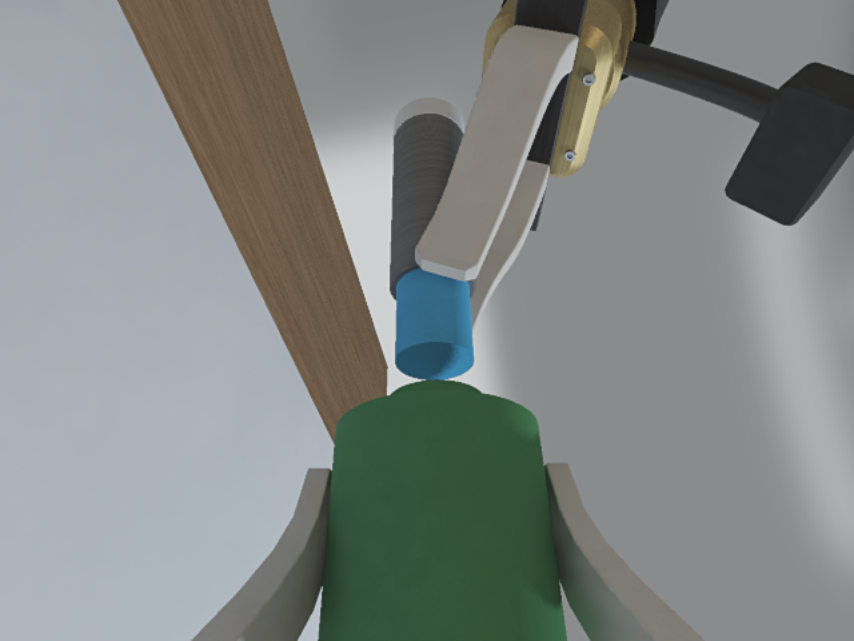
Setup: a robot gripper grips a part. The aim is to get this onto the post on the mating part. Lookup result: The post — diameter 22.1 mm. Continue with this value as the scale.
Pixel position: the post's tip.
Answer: (434, 362)

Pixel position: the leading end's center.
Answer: (436, 401)

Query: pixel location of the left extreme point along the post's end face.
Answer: (394, 363)

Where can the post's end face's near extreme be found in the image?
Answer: (434, 341)

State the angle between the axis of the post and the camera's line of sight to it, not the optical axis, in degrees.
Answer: 61

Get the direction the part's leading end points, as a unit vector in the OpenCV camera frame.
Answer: [-0.01, -0.84, 0.55]

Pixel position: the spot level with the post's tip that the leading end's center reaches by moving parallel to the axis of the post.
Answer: (435, 371)

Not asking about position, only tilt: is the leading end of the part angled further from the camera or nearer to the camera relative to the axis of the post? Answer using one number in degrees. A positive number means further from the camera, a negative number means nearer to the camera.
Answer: 0

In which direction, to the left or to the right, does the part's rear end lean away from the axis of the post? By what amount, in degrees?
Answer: 0 degrees

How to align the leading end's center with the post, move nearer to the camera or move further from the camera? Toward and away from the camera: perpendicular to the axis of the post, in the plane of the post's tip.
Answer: nearer

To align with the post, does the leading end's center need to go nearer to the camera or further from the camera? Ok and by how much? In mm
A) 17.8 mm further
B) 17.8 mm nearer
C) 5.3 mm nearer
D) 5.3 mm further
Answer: C

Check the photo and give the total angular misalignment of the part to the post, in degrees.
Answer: 0
